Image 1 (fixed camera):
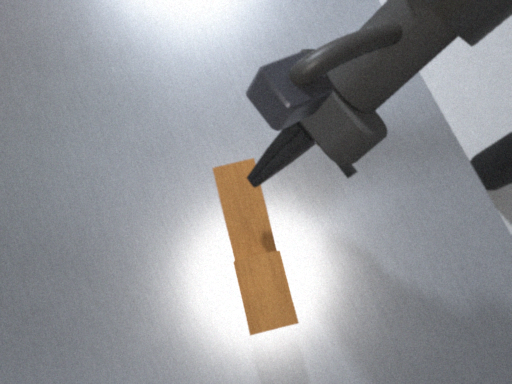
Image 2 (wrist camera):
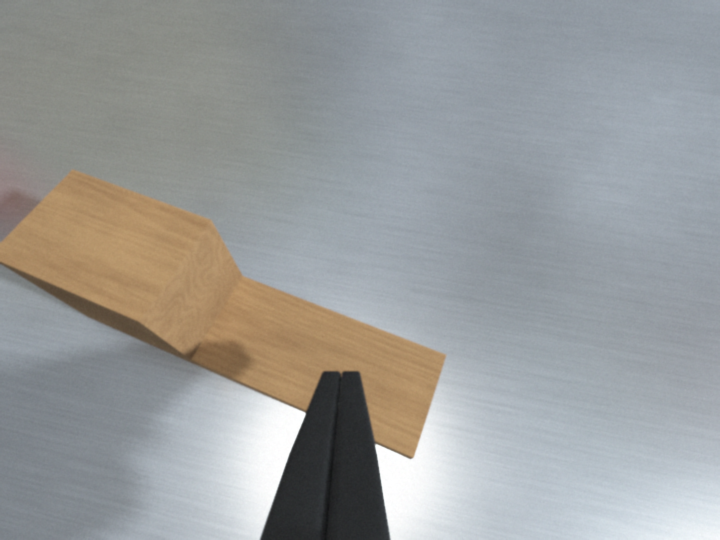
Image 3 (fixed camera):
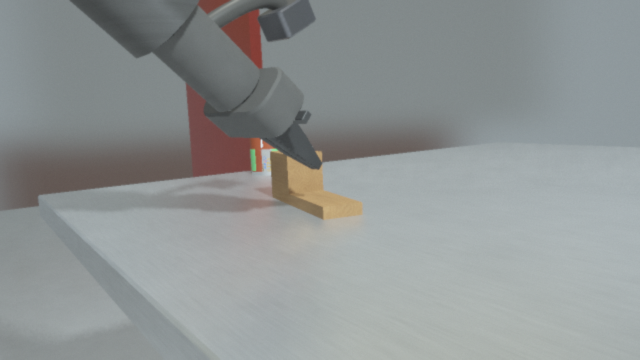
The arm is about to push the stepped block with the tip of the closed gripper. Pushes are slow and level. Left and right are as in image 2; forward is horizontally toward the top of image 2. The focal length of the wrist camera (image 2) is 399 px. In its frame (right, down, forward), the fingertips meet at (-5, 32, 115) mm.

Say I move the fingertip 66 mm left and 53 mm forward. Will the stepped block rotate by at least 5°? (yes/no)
yes
